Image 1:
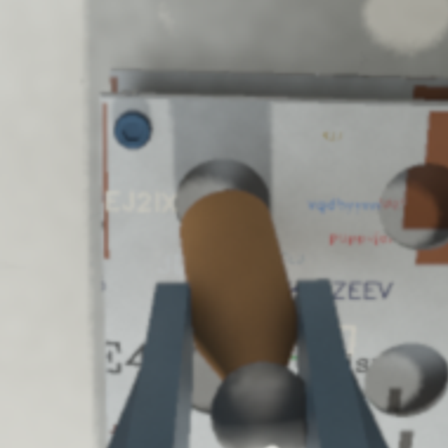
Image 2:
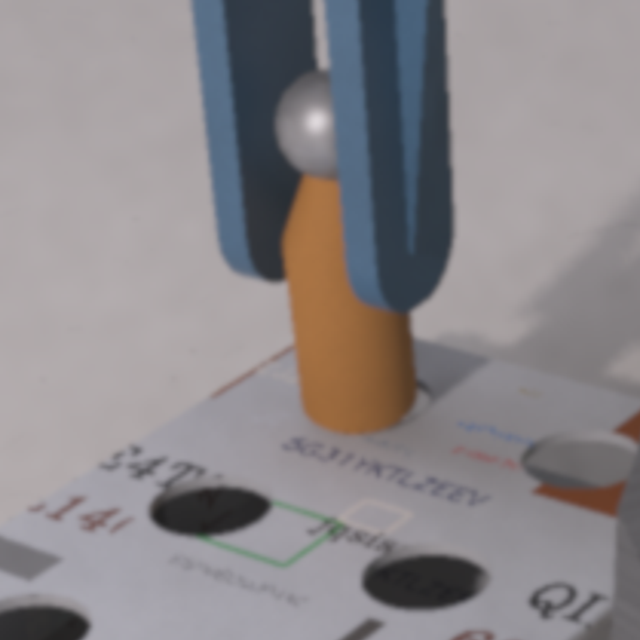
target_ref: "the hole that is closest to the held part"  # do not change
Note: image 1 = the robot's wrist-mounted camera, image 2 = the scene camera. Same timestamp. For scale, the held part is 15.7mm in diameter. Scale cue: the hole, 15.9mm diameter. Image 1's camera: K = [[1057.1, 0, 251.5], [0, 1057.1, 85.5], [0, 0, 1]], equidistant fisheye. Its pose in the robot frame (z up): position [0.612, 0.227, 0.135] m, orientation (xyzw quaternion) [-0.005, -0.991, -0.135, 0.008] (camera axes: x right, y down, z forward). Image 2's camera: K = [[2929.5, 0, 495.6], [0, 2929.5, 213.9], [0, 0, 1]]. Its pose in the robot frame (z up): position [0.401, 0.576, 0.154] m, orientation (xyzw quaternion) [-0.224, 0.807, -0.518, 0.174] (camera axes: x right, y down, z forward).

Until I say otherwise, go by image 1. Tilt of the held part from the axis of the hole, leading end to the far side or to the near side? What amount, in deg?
Near side, 10°

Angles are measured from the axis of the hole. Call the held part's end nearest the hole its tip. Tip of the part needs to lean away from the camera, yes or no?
Yes

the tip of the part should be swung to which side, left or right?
right

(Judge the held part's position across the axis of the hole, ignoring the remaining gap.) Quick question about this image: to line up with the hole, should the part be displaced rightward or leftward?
It should be displaced leftward.

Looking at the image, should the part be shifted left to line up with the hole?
Yes

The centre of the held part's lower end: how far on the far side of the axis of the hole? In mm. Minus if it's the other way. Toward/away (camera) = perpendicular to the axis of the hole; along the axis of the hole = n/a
4
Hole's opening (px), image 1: [222, 203]
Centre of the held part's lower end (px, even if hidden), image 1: [226, 228]
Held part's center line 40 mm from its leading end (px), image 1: [258, 390]
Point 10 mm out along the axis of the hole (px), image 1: [222, 227]
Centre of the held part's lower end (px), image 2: [359, 399]
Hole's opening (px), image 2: [373, 398]
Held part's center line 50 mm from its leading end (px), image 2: [328, 89]
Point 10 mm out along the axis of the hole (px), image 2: [368, 331]
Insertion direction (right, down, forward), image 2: [0.05, 0.91, 0.40]
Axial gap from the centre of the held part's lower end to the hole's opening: 2 mm
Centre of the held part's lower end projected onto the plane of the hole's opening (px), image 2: [360, 410]
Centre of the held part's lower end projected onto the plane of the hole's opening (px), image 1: [226, 224]
